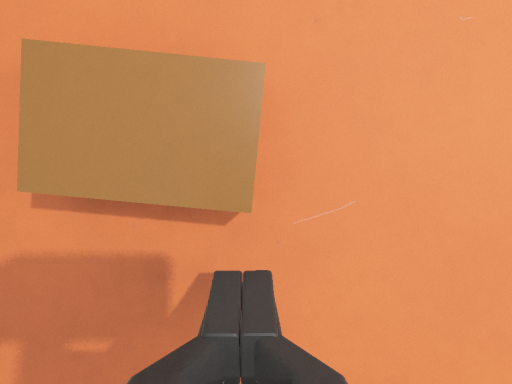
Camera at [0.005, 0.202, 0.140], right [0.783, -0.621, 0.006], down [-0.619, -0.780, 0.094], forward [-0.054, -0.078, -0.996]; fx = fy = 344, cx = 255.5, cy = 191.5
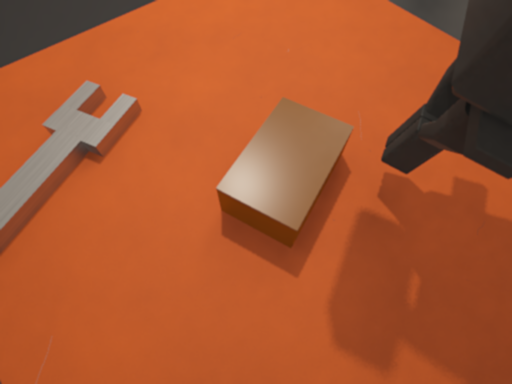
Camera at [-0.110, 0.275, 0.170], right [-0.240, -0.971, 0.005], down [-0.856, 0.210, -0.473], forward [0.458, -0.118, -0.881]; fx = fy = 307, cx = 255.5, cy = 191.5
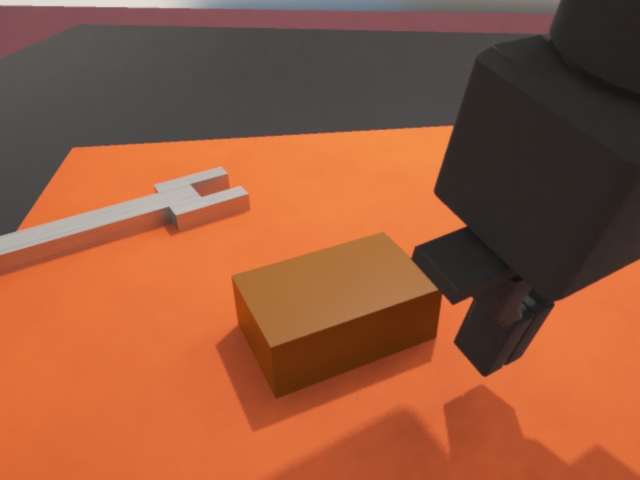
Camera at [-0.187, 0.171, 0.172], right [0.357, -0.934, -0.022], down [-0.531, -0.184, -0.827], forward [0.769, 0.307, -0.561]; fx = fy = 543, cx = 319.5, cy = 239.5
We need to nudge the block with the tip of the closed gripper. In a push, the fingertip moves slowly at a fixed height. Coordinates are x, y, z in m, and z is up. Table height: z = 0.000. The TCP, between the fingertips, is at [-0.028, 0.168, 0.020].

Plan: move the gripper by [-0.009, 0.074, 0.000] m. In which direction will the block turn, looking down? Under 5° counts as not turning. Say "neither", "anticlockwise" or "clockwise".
clockwise
